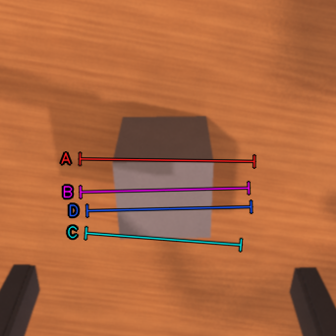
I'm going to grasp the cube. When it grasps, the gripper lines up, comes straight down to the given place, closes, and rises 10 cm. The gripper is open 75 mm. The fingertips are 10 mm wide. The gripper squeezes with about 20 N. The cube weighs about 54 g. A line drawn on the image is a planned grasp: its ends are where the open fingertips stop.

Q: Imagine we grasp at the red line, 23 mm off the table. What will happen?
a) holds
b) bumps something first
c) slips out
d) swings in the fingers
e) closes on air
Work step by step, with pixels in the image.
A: Open fingertips: (80, 158) and (254, 161)
Way in: clear.
The fingers overlap it by 16 mm from their tips.
Width at the pads: 38 mm
Once gripped, the pads press on it head-on.
Weight: about 54 g
Center of mass: (164, 175), 10 mm horizontally from the middle of where it's gripped
The pads can hold that.
Answer: a
